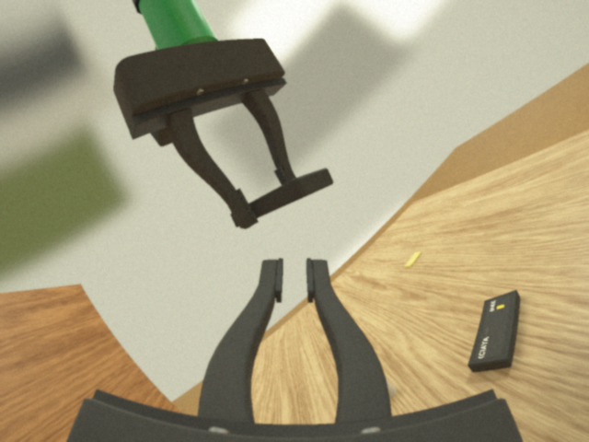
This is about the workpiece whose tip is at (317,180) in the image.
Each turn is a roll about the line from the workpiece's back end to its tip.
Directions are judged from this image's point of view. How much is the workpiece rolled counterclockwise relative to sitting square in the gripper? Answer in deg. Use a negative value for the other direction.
-6.8
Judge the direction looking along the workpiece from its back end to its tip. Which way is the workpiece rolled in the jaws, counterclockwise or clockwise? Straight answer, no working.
Counterclockwise
